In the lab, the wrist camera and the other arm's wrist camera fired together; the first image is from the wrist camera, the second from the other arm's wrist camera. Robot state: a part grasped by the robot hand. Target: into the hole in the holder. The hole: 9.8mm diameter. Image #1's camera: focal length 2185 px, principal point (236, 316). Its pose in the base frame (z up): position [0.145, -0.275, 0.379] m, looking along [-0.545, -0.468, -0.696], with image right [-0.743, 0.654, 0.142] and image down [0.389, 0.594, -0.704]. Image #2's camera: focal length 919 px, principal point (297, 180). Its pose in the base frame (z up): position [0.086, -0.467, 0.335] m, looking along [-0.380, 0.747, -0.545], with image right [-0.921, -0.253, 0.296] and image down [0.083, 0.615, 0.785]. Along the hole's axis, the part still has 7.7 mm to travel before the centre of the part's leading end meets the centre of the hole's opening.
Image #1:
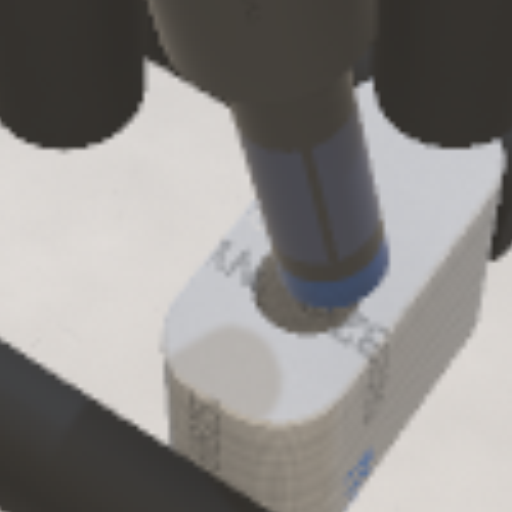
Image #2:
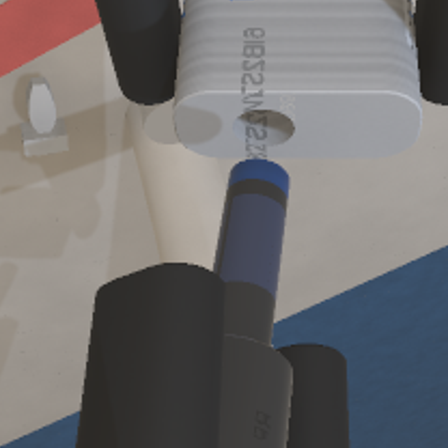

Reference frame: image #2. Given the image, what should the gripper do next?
Swing the part's back end 5.0° right and 7.9° away from the camera, pivoting on its tip. Move the part 0.0029 m towards the camera. Then guide it straight in.
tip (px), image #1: (333, 260)
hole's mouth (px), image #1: (307, 286)
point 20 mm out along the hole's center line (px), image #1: (311, 157)
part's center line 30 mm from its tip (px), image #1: (278, 42)
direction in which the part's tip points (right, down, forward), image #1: [0.17, 0.51, 0.84]
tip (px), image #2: (259, 179)
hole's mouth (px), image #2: (263, 128)
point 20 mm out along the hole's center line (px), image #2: (260, 238)
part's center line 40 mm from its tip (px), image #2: (225, 414)
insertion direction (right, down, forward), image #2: [0.00, -0.83, 0.56]
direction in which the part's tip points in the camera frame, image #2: [0.08, -0.74, 0.66]
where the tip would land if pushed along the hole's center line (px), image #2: (260, 139)
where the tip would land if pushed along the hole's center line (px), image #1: (331, 307)
